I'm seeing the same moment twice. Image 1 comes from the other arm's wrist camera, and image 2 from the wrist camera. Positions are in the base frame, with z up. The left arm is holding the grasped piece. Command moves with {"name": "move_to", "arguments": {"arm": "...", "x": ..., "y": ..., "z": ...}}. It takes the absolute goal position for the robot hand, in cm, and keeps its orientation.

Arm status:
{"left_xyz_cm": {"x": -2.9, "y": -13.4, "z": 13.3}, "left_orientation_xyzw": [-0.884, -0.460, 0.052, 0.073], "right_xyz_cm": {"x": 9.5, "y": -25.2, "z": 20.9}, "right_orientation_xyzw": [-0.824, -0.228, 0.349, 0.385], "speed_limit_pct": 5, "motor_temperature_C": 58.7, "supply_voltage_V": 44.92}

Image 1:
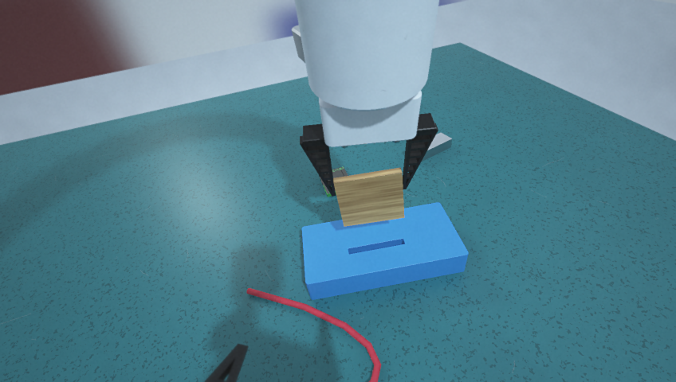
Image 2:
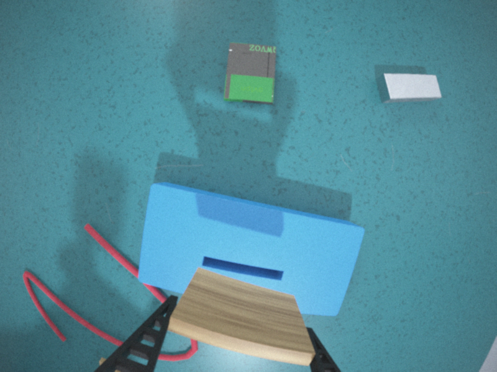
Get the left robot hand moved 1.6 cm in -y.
{"name": "move_to", "arguments": {"arm": "left", "x": -2.9, "y": -15.0, "z": 13.3}}
